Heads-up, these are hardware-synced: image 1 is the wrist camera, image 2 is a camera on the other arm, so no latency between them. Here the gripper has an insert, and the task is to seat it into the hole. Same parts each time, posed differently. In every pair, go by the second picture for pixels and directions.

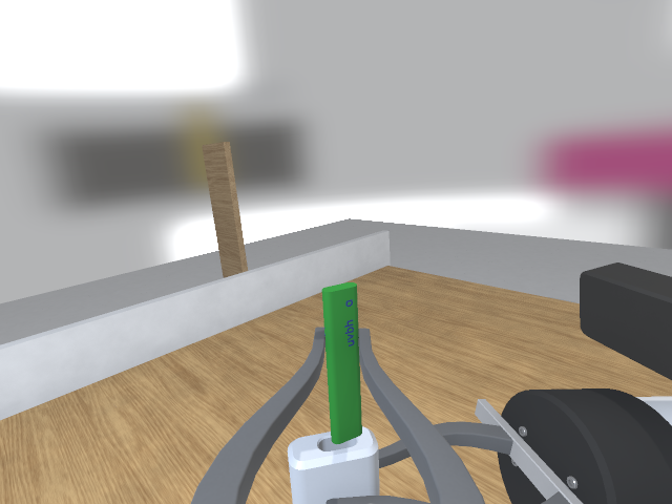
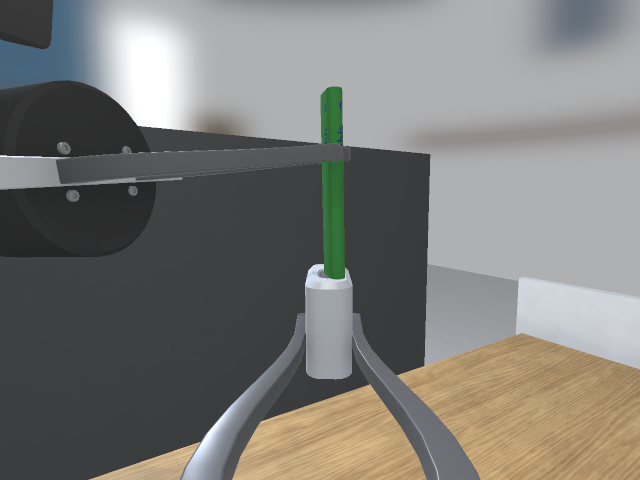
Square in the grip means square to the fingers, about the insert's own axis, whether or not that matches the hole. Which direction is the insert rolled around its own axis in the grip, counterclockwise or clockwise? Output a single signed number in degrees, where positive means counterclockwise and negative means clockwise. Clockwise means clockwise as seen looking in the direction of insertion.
28
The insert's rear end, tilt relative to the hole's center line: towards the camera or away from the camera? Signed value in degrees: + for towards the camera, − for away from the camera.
0
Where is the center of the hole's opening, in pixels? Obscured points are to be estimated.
x=328, y=273
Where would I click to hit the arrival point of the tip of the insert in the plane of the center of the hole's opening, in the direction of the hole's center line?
x=334, y=275

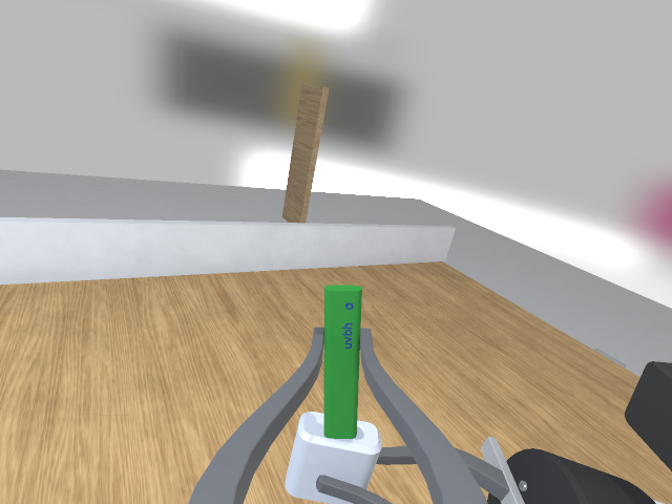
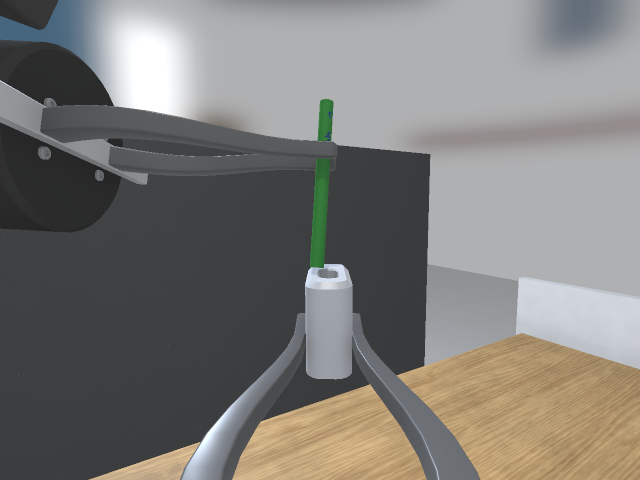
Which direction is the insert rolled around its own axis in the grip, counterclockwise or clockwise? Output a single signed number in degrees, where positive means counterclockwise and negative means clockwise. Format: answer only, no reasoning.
0
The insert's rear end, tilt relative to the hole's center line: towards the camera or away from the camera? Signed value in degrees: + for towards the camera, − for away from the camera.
-12
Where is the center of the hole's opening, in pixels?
x=328, y=273
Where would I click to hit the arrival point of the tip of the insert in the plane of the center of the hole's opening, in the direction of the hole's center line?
x=317, y=271
